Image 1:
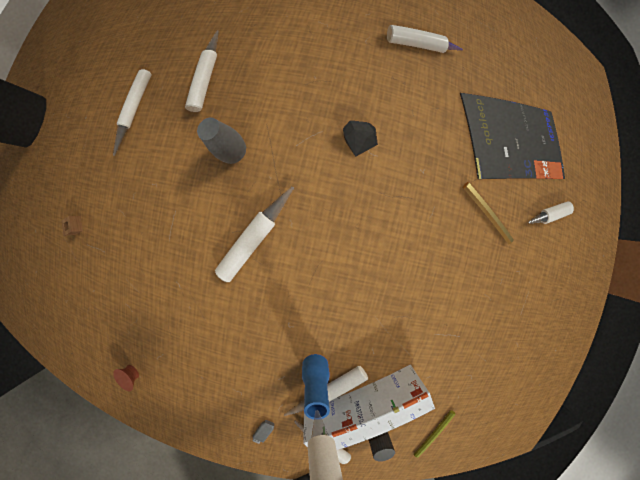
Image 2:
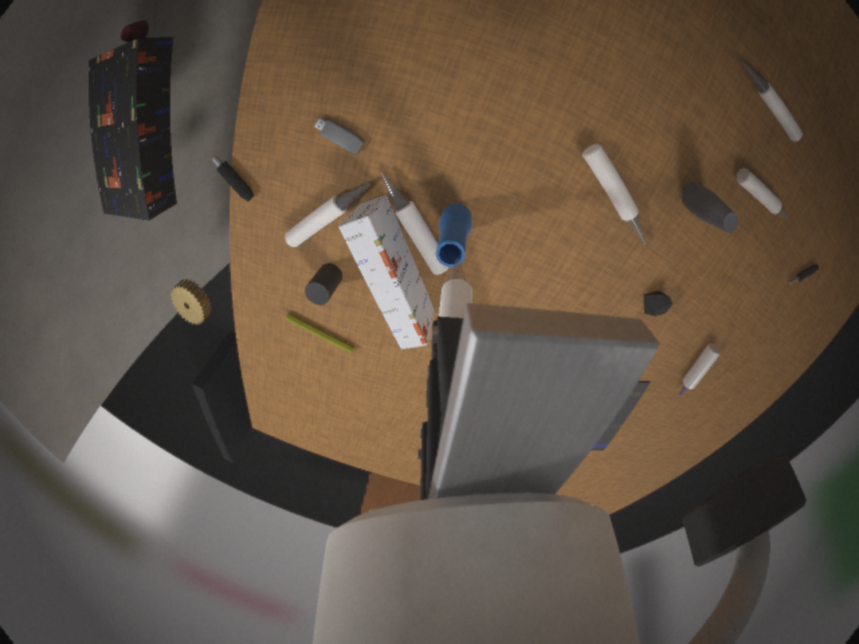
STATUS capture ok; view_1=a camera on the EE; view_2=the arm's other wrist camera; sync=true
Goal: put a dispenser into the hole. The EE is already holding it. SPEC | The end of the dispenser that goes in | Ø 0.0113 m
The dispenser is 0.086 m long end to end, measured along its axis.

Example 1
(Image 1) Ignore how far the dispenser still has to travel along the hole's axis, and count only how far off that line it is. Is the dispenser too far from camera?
No

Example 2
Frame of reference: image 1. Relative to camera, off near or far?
Near

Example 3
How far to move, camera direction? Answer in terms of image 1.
4.8 mm away from the camera.

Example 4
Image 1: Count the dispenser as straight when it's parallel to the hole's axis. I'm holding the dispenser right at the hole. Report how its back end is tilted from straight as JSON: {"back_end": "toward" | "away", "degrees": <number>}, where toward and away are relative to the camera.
{"back_end": "toward", "degrees": 3}

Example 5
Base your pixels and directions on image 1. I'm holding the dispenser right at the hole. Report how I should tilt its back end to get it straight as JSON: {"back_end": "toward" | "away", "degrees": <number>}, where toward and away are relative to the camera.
{"back_end": "away", "degrees": 3}

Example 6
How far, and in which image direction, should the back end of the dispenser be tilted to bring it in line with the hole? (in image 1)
3° to the left

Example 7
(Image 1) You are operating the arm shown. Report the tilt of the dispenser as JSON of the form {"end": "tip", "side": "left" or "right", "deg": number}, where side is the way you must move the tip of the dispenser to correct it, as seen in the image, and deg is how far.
{"end": "tip", "side": "right", "deg": 3}

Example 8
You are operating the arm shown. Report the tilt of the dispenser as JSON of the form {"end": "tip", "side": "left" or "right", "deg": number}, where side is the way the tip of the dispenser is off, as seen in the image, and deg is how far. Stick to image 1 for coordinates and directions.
{"end": "tip", "side": "left", "deg": 3}
